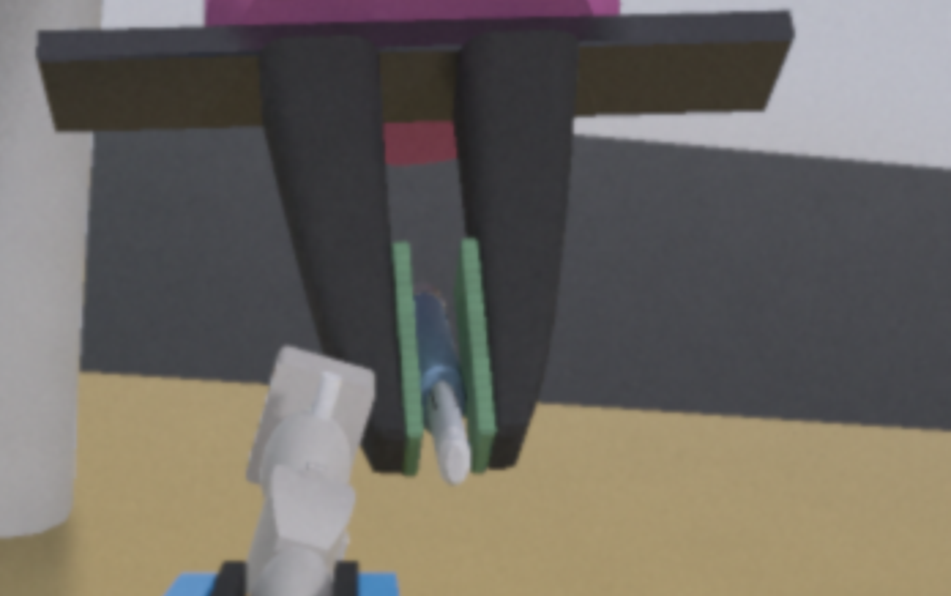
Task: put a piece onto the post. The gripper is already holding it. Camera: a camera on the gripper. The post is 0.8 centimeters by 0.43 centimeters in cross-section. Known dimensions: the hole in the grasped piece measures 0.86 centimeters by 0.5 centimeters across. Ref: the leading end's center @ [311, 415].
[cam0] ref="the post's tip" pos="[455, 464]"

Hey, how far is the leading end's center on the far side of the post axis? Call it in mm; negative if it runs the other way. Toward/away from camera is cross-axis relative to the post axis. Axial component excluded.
-11

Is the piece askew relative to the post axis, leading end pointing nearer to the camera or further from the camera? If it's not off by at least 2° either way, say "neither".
Further

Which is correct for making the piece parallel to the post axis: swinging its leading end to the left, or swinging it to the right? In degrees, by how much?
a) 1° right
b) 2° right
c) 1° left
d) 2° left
d

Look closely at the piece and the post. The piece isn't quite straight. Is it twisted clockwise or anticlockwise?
clockwise

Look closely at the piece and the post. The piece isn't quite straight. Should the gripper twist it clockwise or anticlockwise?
anticlockwise

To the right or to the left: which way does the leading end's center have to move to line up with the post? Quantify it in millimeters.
18 mm right
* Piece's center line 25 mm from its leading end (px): [304, 480]
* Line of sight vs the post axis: 29°
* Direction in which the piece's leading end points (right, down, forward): [0.00, -0.34, 0.94]
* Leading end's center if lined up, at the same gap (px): [456, 470]
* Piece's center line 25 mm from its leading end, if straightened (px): [317, 510]
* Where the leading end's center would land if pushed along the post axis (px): [311, 409]
